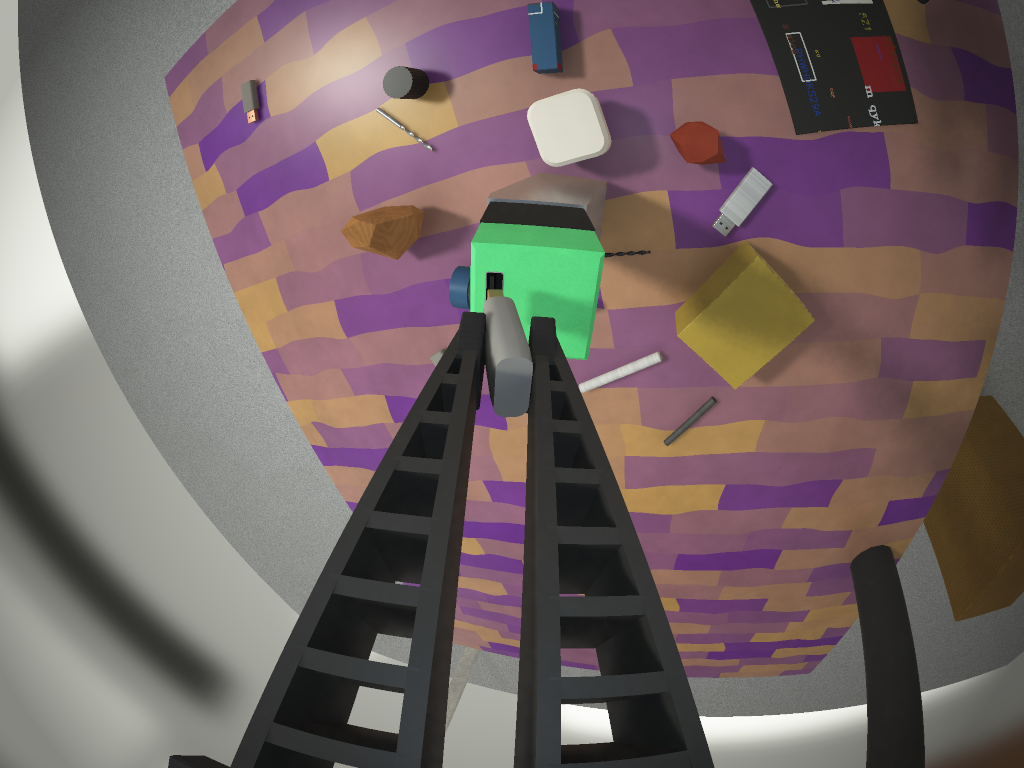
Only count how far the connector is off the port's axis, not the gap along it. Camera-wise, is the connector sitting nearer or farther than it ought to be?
farther

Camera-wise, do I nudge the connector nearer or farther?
nearer

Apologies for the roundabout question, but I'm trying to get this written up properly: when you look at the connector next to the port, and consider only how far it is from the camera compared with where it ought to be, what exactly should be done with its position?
Move it closer to the camera

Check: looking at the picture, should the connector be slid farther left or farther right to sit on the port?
Farther left

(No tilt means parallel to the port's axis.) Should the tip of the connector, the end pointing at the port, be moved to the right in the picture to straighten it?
Yes

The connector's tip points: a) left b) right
a
